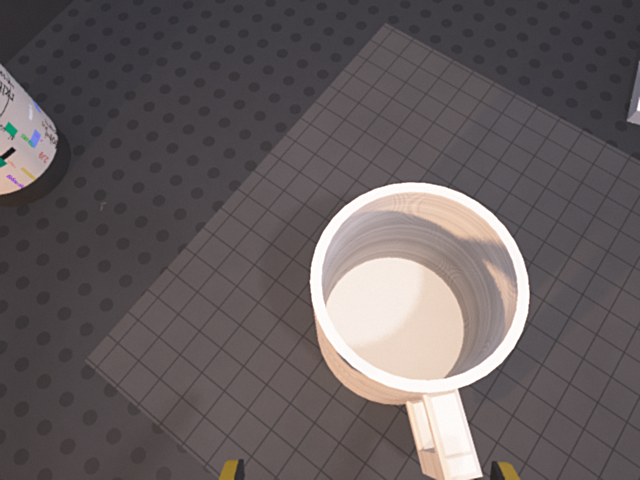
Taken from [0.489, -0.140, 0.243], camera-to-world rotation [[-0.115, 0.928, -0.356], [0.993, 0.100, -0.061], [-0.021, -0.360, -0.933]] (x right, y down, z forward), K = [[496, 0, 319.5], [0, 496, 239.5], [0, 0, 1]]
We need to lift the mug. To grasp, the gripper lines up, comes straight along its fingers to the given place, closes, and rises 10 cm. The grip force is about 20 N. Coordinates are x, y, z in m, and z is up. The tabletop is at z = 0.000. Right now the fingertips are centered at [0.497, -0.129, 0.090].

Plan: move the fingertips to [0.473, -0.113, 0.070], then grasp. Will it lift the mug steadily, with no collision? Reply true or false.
false

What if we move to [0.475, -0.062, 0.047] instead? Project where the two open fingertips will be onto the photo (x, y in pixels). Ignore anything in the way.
[451, 416] and [639, 418]

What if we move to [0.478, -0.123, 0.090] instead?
[275, 398] and [510, 399]
